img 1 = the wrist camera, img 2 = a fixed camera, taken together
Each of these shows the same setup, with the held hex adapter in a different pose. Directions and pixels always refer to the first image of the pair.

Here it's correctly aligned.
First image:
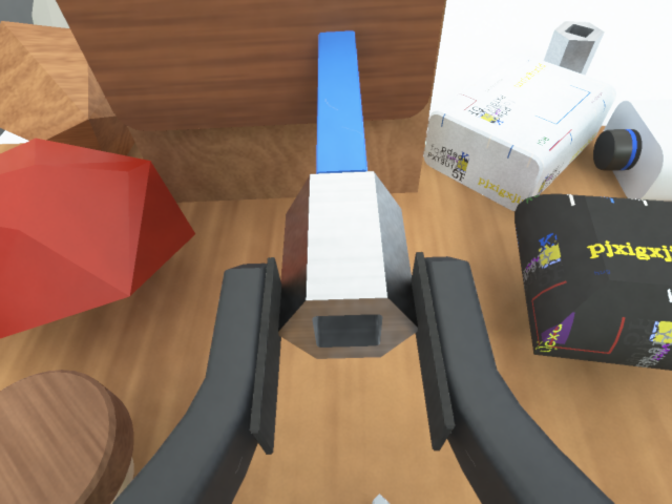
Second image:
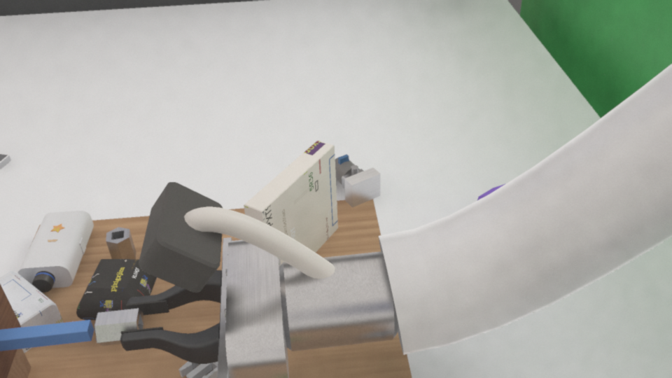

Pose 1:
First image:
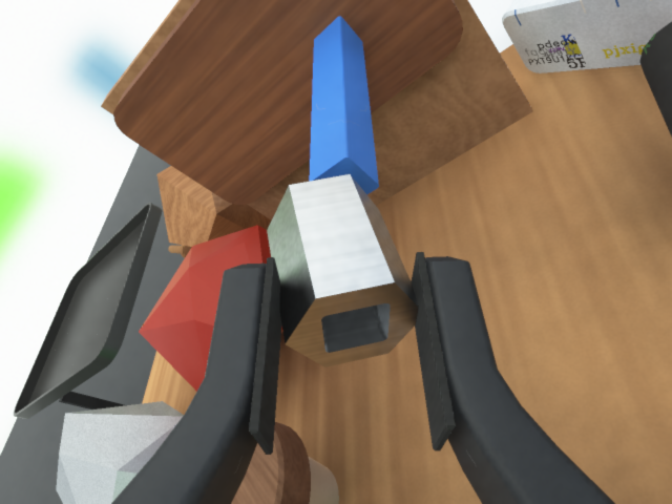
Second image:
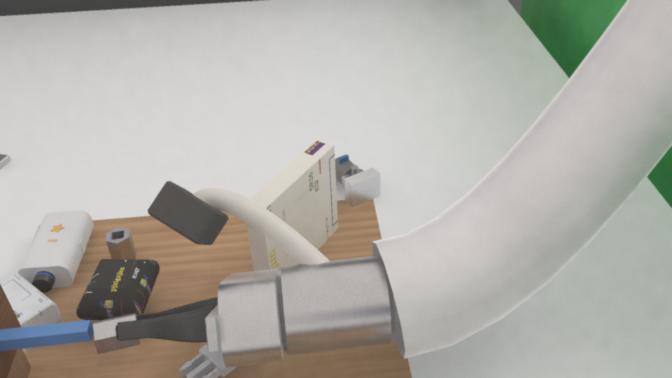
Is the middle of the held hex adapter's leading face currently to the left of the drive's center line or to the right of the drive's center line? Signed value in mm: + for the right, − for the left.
-4.0
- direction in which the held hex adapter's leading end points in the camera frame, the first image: [-0.21, -0.71, 0.67]

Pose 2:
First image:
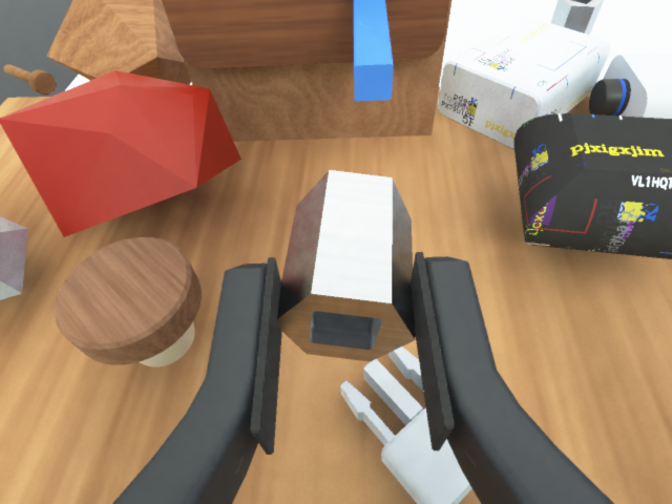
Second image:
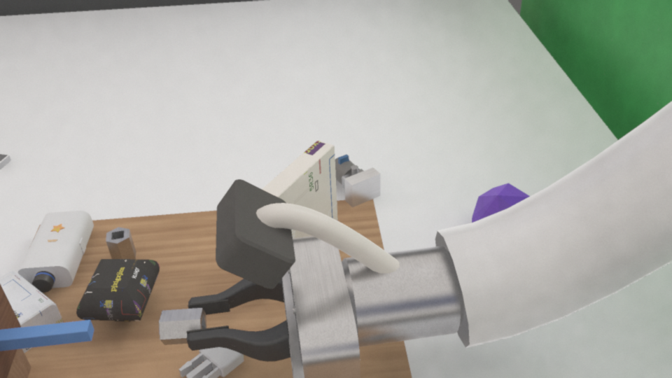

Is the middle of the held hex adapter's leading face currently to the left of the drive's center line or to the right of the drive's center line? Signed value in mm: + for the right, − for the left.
-5.0
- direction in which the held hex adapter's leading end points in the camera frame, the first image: [0.09, -0.78, 0.62]

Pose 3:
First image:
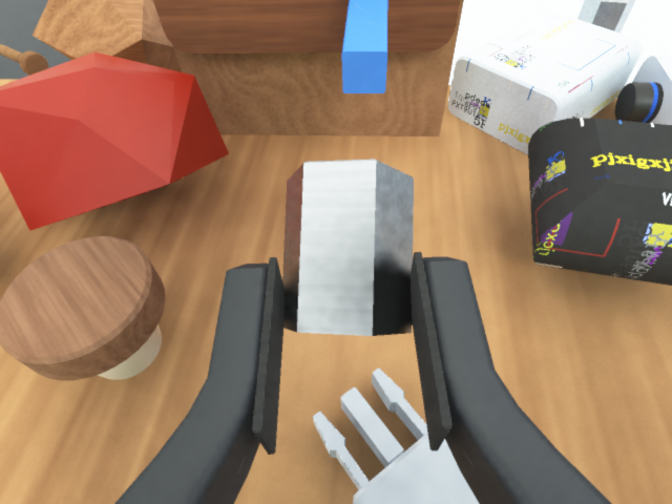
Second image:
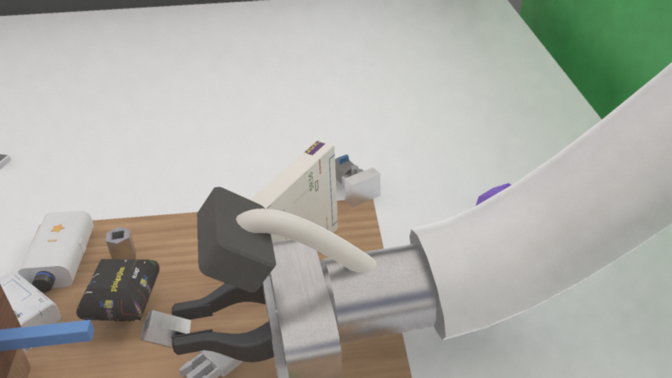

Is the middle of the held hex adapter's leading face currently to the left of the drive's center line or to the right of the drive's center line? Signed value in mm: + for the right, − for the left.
-1.5
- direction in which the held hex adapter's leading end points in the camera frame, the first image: [0.03, -0.99, 0.10]

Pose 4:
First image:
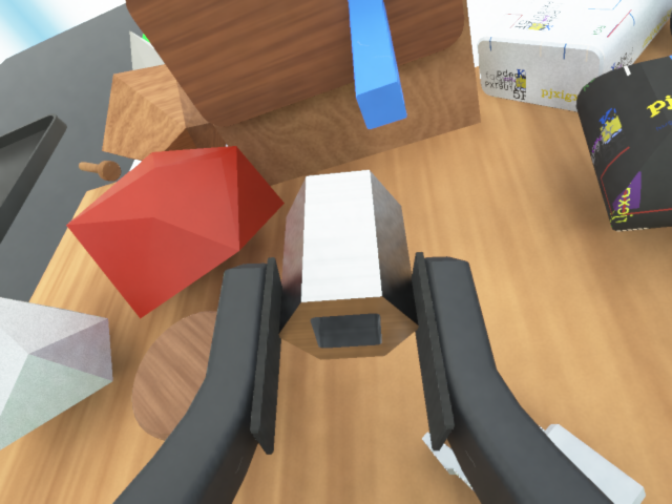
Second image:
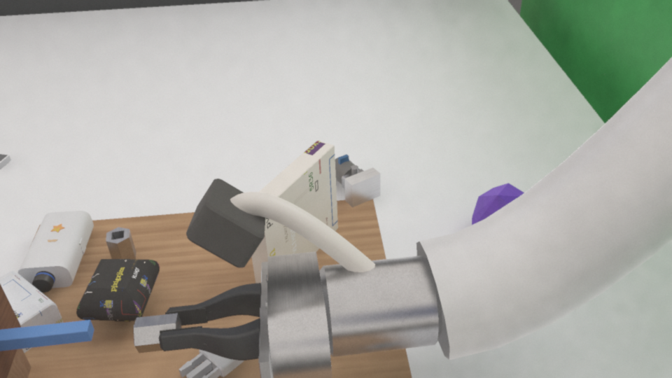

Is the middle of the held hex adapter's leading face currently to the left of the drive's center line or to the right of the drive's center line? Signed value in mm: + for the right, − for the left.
-9.7
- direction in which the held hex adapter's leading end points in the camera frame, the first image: [-0.01, -0.79, 0.61]

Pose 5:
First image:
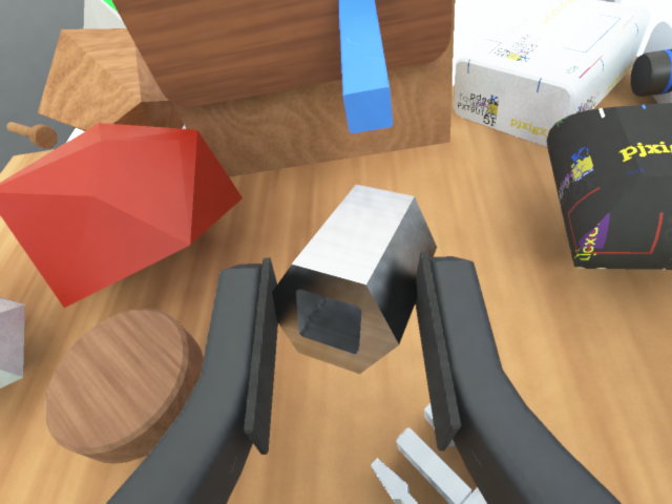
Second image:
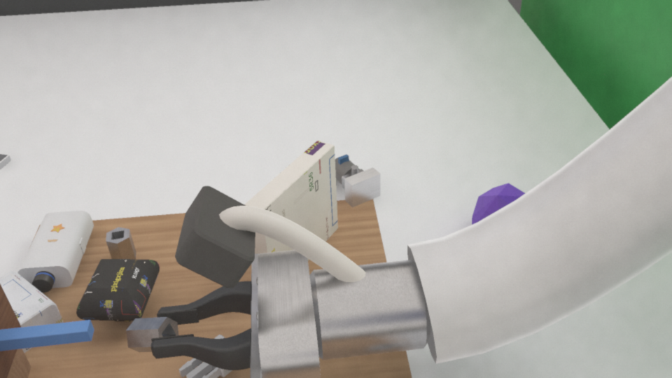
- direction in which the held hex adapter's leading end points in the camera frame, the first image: [0.40, -0.56, 0.73]
